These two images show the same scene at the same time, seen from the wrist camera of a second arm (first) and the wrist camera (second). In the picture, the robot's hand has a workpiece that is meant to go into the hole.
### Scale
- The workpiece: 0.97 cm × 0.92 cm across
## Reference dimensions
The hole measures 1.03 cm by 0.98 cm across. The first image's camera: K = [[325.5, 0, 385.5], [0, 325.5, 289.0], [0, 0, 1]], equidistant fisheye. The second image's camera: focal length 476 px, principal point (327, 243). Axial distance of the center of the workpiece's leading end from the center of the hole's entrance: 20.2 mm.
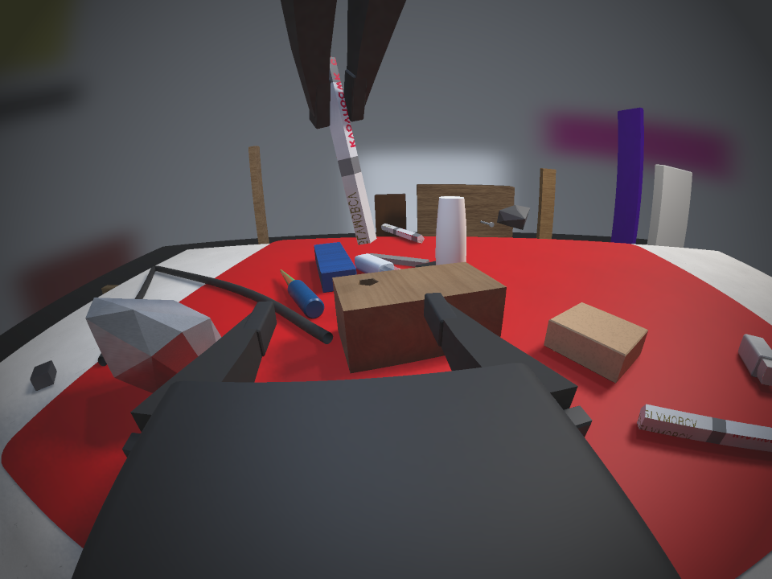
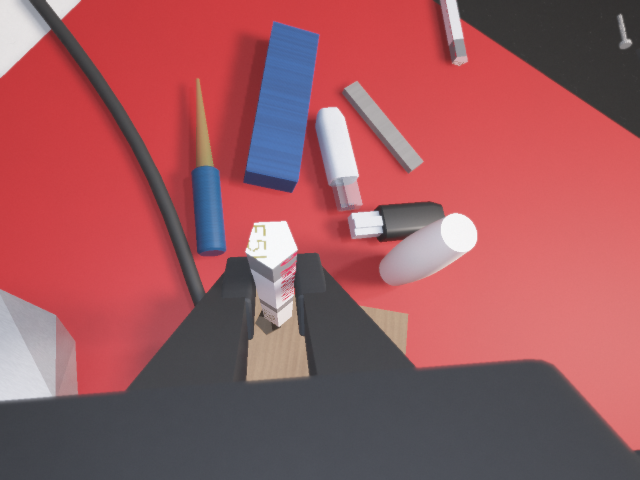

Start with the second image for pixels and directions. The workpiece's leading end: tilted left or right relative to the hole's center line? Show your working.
Leading end at (278, 312)
50 mm back along its center line: (275, 284)
If it were straight, that would be at (308, 286)
The difference has a component of 32.9 px left
At about 3.72 px/mm, that's 32.9 / 3.72 = 8.8 mm
Its back end leans asin(8.8 / 50) = 10° that way, so its leading end points right
So: right
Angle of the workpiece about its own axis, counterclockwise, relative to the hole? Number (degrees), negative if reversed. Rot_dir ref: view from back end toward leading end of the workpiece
11
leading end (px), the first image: (366, 241)
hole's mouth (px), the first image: (367, 281)
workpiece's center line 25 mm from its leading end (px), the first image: (353, 189)
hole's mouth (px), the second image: (268, 321)
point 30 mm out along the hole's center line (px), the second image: (280, 310)
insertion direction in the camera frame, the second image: [-0.26, 0.28, 0.92]
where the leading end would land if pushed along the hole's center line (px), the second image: (269, 320)
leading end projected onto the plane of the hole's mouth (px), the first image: (368, 281)
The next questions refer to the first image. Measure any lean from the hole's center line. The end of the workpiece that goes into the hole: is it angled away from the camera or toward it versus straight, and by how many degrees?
Away from the camera, 3°
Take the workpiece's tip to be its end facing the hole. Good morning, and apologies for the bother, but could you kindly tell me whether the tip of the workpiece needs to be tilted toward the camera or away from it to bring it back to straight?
Toward
